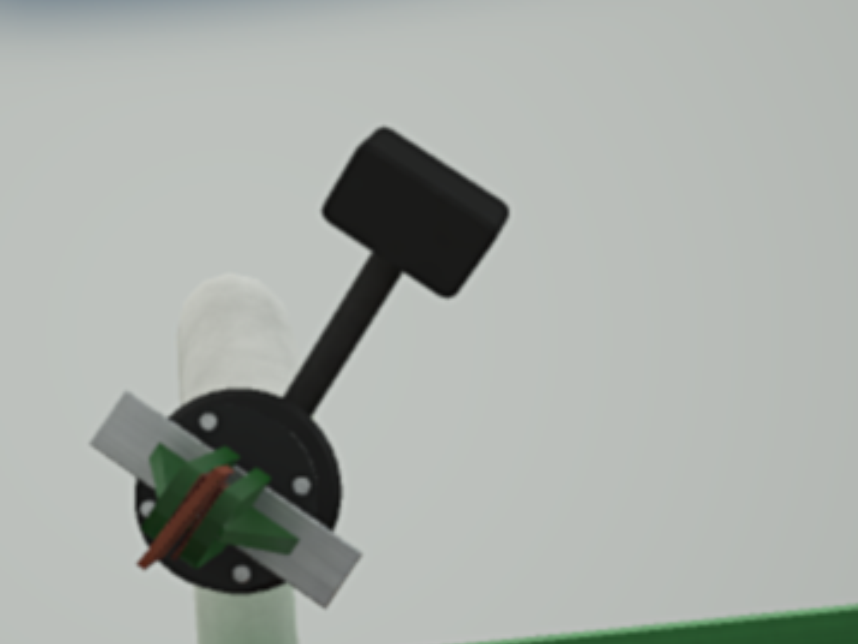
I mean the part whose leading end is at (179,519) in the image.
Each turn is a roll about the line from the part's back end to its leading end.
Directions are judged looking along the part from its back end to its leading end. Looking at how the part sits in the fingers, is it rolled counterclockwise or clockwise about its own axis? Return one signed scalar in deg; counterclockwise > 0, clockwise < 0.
5.3
